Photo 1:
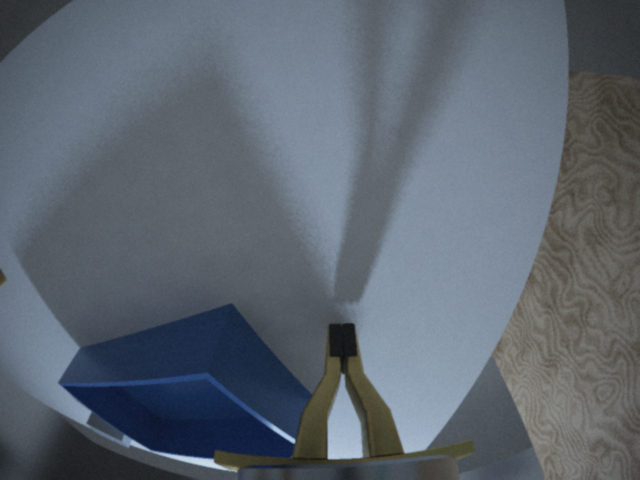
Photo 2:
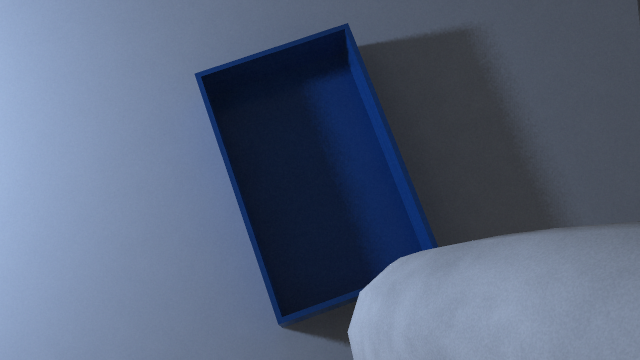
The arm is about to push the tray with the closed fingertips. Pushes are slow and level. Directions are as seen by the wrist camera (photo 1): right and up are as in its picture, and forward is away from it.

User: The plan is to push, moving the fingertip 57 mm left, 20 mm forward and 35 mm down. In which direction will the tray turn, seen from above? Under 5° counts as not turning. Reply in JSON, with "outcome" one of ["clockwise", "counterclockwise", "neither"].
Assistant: {"outcome": "neither"}
